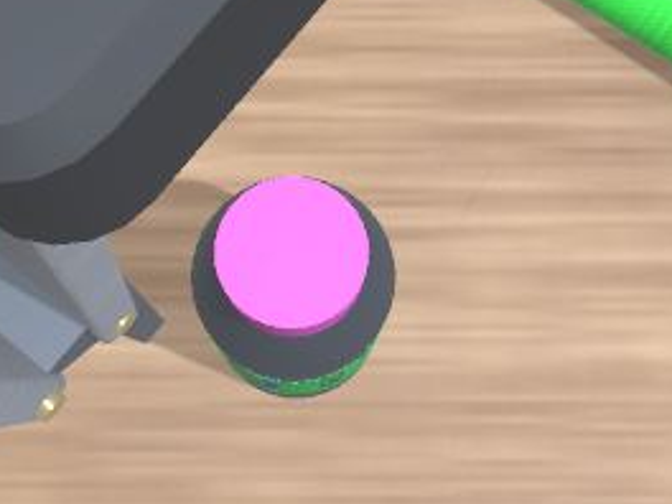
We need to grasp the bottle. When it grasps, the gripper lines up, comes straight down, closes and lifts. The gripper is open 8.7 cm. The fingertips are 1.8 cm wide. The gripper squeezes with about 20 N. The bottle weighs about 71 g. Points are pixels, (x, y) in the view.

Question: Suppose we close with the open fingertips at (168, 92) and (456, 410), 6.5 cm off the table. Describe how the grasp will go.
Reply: It's held firmly, and lifts cleanly.
